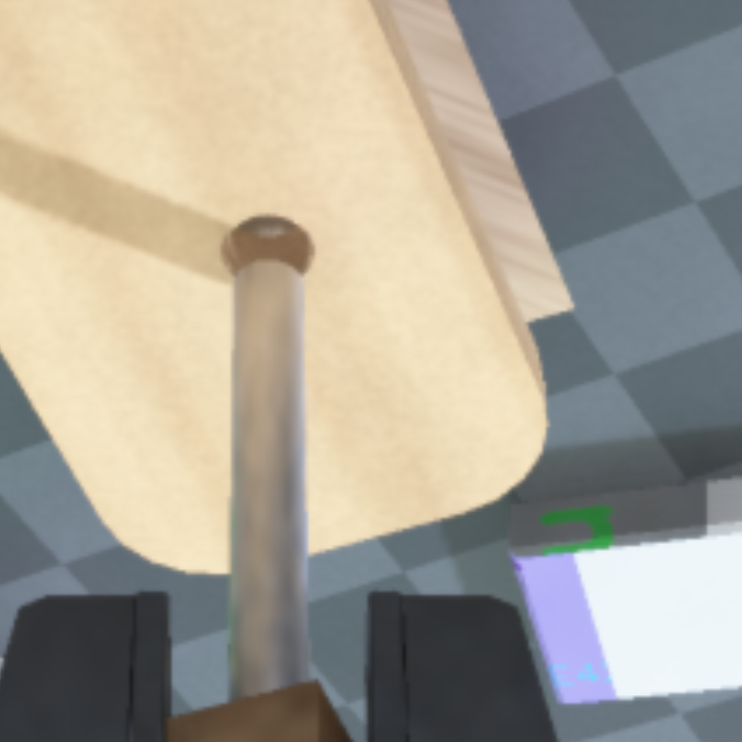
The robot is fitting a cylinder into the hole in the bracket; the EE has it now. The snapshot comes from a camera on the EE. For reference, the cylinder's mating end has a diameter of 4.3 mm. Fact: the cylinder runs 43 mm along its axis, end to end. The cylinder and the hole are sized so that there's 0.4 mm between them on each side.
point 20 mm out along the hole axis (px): (267, 479)
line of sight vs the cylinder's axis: 41°
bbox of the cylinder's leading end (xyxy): [232, 256, 303, 310]
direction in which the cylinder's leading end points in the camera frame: [0.00, -0.71, 0.70]
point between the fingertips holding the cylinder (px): (268, 630)
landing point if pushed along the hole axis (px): (268, 271)
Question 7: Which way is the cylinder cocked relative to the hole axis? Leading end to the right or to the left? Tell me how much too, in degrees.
0°
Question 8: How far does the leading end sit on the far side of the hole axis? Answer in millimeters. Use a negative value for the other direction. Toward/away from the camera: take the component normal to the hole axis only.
1.5
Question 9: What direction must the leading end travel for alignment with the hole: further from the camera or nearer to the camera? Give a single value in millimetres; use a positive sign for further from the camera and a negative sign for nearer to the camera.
-1.5
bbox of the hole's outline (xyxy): [225, 218, 310, 283]
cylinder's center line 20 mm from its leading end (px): (268, 517)
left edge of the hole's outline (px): (225, 251)
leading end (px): (268, 284)
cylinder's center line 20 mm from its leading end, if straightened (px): (268, 514)
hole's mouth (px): (267, 251)
